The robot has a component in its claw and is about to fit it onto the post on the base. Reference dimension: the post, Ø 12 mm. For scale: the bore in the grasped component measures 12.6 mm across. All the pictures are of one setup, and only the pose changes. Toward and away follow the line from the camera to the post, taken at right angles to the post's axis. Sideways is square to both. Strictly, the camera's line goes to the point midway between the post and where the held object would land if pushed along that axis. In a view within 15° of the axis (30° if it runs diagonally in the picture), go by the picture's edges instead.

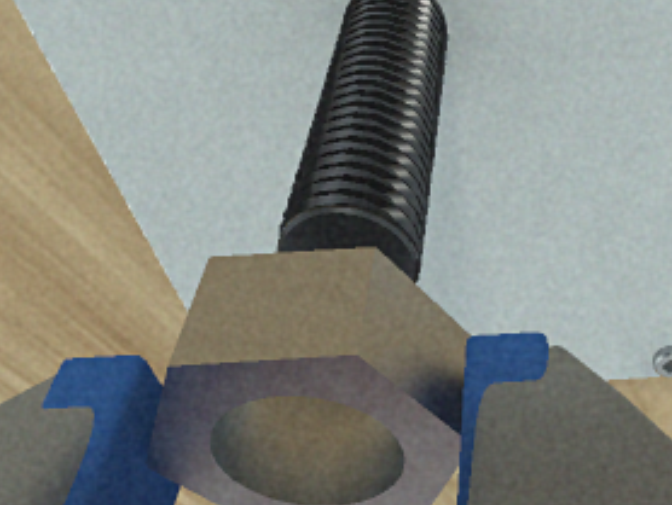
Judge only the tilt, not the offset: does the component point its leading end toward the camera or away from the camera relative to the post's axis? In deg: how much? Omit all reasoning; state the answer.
0°
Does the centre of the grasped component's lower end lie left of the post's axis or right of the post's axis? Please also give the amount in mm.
0.0 mm
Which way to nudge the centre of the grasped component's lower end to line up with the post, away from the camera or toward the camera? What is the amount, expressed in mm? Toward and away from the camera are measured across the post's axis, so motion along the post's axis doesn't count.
0.0 mm
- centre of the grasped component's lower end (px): [331, 347]
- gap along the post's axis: 9.5 mm

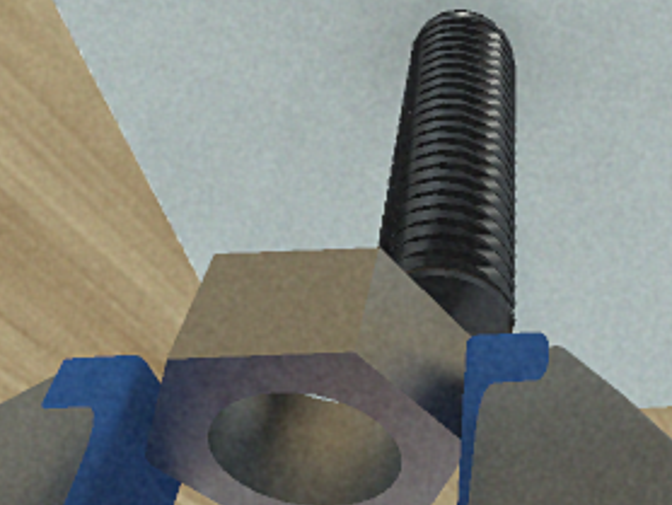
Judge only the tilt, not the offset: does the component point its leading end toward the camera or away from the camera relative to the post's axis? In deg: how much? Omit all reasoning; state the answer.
1° away
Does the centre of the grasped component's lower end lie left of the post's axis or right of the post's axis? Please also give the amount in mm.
7.8 mm left
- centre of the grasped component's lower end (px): [334, 348]
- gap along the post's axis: 3.3 mm

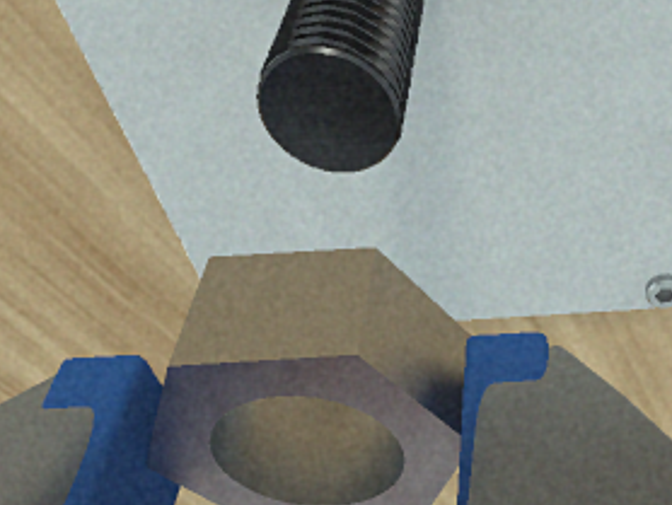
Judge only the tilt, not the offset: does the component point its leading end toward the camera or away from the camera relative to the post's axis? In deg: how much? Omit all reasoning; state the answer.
0°
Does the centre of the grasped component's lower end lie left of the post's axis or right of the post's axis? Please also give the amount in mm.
4.2 mm right
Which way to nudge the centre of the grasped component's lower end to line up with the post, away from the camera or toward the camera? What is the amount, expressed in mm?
7.6 mm toward
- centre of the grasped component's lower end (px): [331, 347]
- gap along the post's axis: 18.4 mm

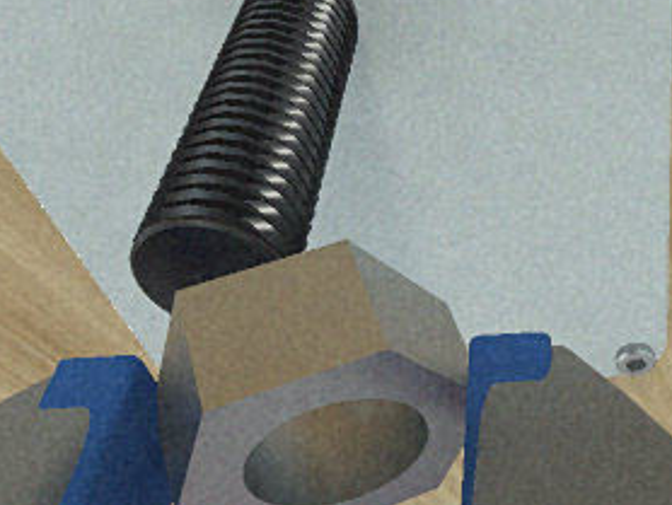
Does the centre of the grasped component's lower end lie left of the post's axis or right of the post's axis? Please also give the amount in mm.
7.5 mm right
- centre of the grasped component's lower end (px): [305, 347]
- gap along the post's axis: 4.9 mm

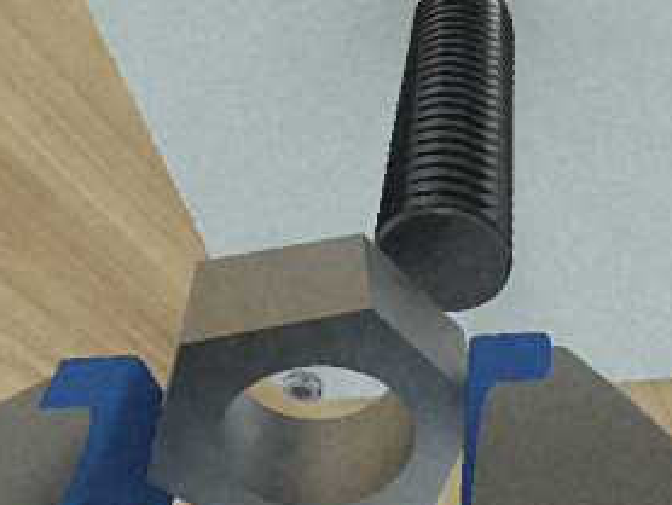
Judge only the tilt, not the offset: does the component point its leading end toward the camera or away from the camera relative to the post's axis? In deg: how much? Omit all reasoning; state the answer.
13° away
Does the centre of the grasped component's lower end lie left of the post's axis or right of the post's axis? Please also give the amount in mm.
8.5 mm left
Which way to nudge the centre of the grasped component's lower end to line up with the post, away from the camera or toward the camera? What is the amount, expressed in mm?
2.9 mm toward
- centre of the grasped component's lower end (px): [318, 355]
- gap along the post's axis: 9.5 mm

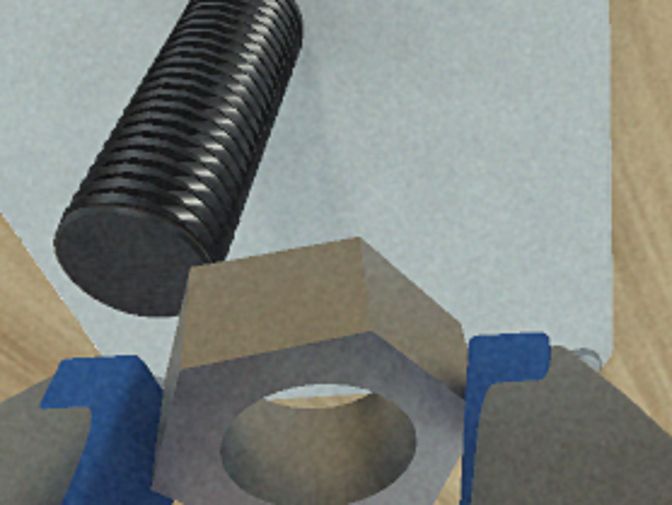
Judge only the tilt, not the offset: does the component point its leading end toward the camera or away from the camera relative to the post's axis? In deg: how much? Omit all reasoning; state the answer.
8° away
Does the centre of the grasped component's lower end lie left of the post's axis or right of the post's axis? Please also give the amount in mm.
14.0 mm right
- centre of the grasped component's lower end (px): [316, 350]
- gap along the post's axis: 7.5 mm

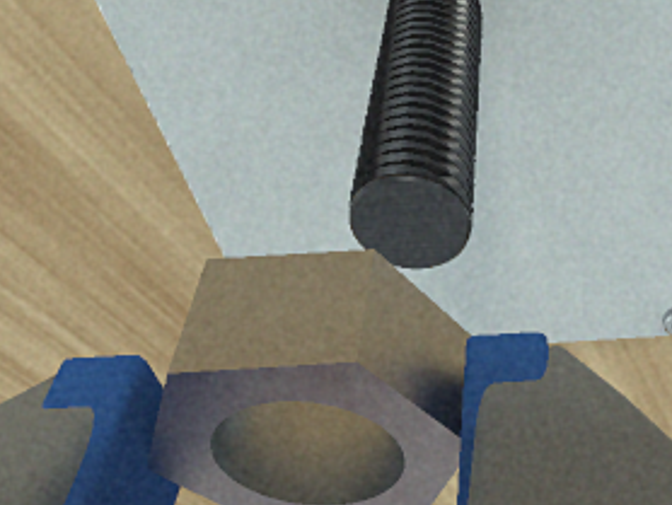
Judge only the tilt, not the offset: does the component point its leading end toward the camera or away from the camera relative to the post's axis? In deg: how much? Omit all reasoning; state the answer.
0°
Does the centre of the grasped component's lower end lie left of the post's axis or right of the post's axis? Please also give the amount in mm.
4.9 mm left
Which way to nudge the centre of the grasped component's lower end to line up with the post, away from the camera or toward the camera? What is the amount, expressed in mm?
3.9 mm away
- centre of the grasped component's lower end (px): [331, 346]
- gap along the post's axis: 19.8 mm

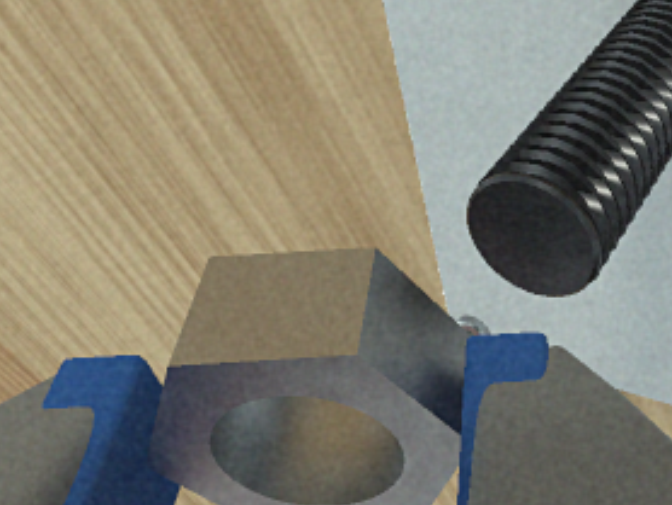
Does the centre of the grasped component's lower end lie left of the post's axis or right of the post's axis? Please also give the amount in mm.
6.6 mm left
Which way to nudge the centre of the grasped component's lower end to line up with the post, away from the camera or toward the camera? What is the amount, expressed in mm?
9.7 mm toward
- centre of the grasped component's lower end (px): [331, 347]
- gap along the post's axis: 12.6 mm
